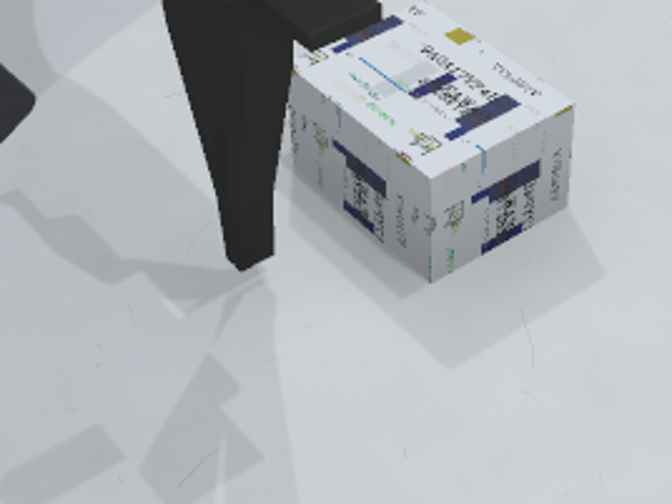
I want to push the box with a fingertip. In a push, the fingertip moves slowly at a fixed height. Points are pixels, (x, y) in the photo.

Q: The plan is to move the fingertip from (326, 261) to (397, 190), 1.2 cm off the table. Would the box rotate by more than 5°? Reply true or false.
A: false
